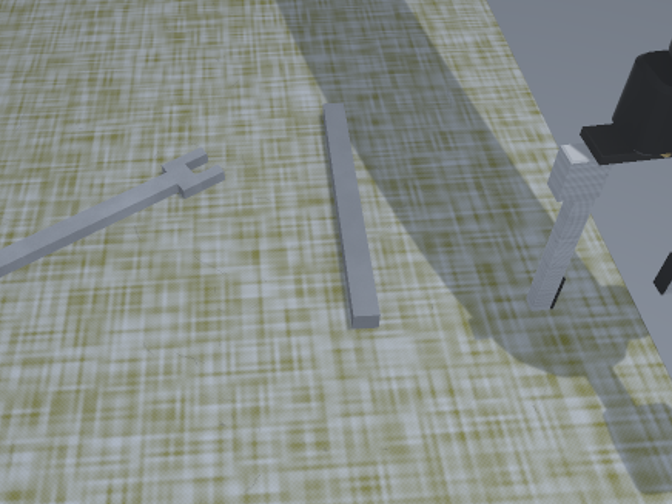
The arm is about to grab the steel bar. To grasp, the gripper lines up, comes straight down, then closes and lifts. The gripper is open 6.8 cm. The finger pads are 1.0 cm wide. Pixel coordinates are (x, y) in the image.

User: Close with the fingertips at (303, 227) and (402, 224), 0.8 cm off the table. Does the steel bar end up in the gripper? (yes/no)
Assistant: yes
